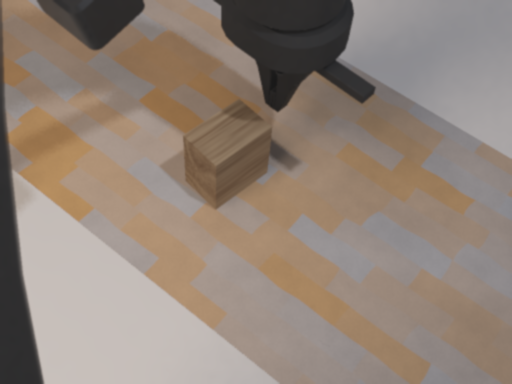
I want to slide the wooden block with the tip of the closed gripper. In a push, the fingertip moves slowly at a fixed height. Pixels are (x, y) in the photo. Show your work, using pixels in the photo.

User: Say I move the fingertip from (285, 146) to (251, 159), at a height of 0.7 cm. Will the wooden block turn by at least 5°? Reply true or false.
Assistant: Center of mass: (227, 154)
The line of the push goes through the center of mass.
That leaves almost no lever to turn it.
Answer: false
